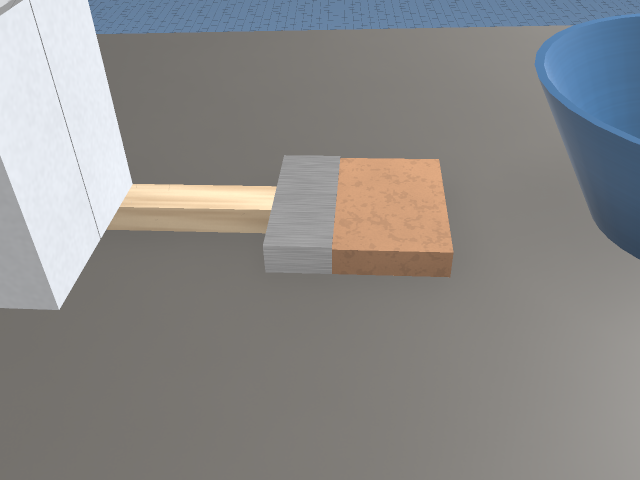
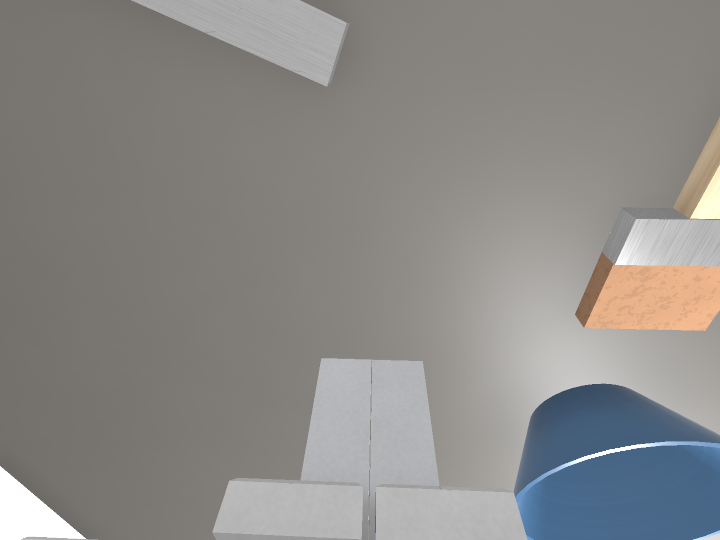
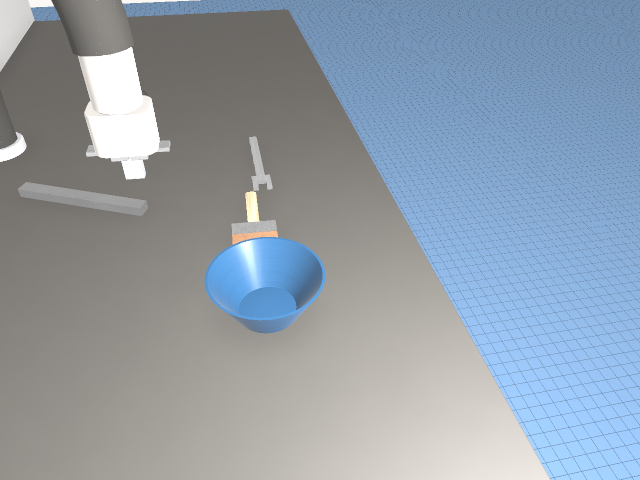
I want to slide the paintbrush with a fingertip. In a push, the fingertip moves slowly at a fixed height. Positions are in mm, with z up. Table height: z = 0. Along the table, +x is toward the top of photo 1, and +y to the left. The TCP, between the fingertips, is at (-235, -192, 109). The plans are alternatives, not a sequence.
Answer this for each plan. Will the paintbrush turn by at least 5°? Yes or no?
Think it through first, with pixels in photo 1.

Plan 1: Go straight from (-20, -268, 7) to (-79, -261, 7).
Center of mass: (302, 209)
Path: (410, 139) to (408, 207)
Looking along the push, its line passes 45 mm left of the center of mass.
Pushing on the left turns it clockwise.
Answer: Yes

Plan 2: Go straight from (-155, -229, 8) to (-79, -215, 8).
Center of mass: (302, 209)
Path: (337, 339) to (299, 208)
Looking along the push, its line passes 1 mm left of the center of mass.
That leaves almost no lever to turn it.
Answer: No

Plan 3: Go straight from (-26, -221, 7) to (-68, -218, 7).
Center of mass: (302, 209)
Path: (314, 147) to (306, 194)
Looking along the push, its line passes 1 mm left of the center of mass.
That leaves almost no lever to turn it.
Answer: No

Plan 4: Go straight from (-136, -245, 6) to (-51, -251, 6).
Center of mass: (302, 209)
Path: (380, 302) to (379, 174)
Looking along the push, its line passes 33 mm right of the center of mass.
Pushing on the right turns it counterclockwise.
Answer: Yes

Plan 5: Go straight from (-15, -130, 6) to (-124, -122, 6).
Center of mass: (302, 209)
Path: (135, 143) to (46, 285)
Looking along the push, its line passes 90 mm right of the center of mass.
Pushing on the right turns it counterclockwise.
Answer: Yes
